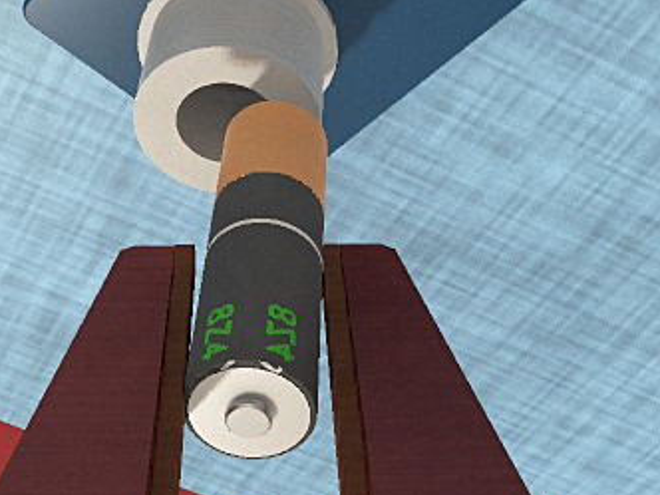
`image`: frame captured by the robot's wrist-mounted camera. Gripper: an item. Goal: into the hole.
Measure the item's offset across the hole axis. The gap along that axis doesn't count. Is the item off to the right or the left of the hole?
It's off to the right.
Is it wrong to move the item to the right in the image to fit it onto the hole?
Yes
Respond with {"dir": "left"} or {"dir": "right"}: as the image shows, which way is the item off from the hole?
{"dir": "right"}
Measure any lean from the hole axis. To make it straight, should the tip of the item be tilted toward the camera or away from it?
The tip should be tilted 5° toward the camera.
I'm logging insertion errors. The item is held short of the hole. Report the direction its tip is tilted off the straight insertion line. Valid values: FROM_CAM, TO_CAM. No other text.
FROM_CAM
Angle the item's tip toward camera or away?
toward
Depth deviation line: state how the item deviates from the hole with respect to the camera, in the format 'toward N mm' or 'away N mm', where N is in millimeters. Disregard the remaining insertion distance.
toward 0.7 mm
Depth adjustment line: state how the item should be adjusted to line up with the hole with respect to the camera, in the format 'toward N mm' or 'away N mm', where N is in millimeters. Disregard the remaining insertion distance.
away 0.7 mm
